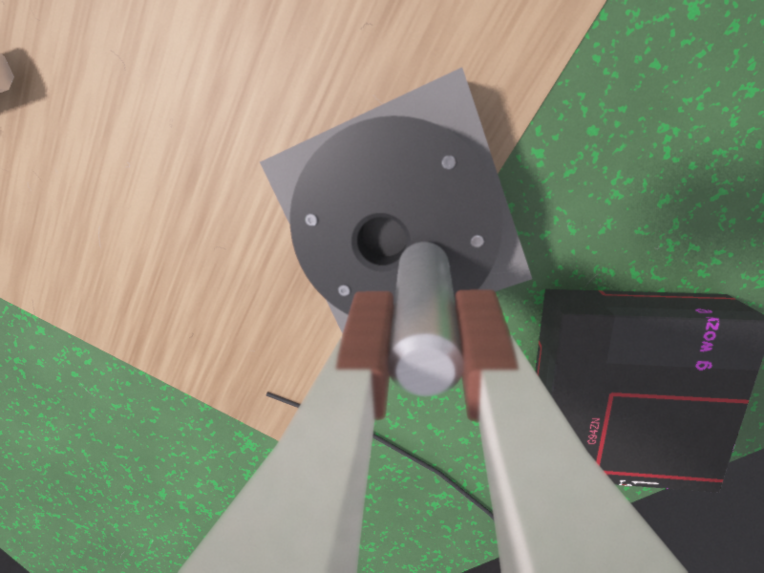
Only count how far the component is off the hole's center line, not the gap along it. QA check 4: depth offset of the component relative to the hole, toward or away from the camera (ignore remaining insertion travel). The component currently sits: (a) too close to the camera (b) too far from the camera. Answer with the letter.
b
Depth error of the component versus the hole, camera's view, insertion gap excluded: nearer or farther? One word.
farther
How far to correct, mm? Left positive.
15 mm
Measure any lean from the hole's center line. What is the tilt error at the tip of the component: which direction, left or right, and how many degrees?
Left, 3°
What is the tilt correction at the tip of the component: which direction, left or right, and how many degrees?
Right, 3°
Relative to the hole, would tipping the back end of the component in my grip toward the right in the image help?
No
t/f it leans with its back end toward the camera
false
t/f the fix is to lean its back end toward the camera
true
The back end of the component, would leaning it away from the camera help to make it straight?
No
